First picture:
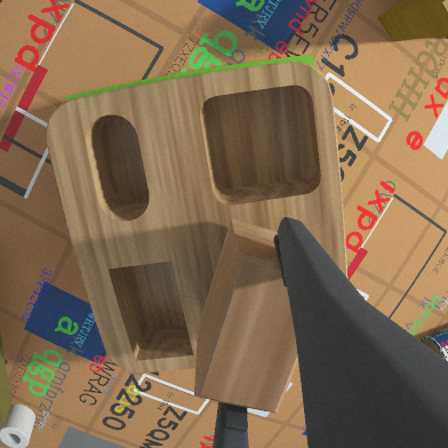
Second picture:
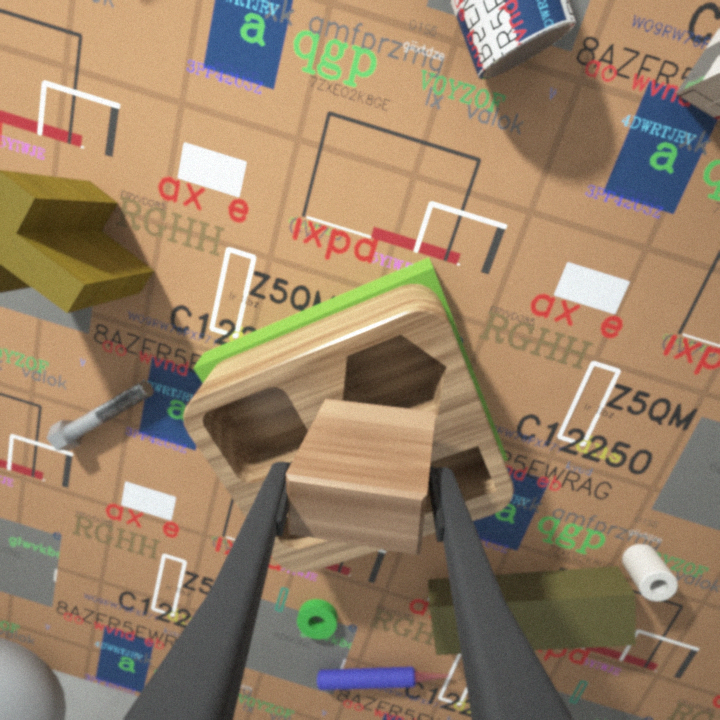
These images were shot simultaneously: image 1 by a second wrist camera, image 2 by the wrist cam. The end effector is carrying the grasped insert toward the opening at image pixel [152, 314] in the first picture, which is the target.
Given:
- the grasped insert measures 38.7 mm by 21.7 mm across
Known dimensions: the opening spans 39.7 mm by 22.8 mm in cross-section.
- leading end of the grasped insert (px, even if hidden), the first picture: x=245, y=282
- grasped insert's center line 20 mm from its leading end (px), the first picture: x=250, y=304
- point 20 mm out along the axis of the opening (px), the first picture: x=143, y=346
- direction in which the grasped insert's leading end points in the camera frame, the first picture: [-0.05, -0.13, 0.99]
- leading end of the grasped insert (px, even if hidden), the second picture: x=378, y=430
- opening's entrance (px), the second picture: x=438, y=485
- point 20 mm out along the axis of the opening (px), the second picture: x=445, y=521
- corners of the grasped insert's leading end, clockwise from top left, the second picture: x=329, y=400, x=431, y=412, x=427, y=459, x=329, y=445
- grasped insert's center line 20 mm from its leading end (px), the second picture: x=369, y=463
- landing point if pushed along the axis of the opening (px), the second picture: x=378, y=423
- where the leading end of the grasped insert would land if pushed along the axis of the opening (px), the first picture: x=244, y=275

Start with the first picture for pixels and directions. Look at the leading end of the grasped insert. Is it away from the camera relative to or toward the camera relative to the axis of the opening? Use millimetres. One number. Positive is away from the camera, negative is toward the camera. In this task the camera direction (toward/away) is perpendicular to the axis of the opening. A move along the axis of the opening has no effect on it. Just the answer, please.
-19.8

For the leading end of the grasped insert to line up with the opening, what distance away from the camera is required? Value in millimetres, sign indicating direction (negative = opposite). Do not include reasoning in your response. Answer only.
+19.8

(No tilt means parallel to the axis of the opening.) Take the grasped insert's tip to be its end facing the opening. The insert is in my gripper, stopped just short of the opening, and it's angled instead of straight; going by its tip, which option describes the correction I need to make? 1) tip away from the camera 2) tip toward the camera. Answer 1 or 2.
2

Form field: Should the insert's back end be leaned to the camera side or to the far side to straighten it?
The back end should be leaned 9° to the far side.

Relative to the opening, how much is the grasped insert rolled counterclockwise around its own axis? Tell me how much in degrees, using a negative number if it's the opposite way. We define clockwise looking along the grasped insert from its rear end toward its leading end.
-26

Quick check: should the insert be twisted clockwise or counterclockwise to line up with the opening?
counterclockwise

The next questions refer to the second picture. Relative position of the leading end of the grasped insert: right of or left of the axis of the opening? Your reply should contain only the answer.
left

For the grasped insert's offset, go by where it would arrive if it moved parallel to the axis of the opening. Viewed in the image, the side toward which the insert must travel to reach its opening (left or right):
Right
